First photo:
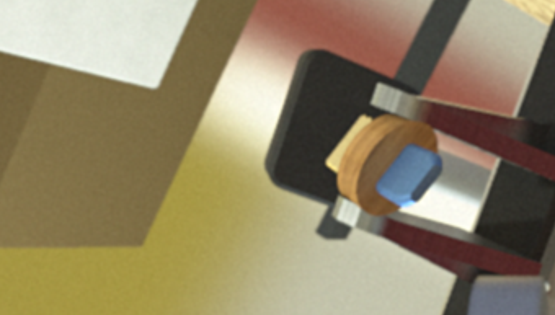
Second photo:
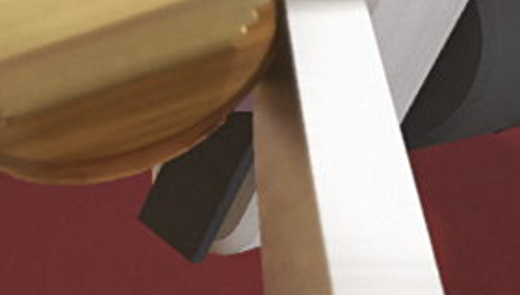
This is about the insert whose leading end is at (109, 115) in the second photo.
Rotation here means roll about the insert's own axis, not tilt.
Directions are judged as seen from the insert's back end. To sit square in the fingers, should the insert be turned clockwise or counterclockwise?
Clockwise
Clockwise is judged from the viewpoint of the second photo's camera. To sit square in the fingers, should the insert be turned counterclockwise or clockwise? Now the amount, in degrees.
18.6° clockwise
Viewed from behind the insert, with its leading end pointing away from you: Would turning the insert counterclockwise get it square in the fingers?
No
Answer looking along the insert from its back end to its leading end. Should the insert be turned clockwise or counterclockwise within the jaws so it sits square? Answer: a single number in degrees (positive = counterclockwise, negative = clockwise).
-18.6
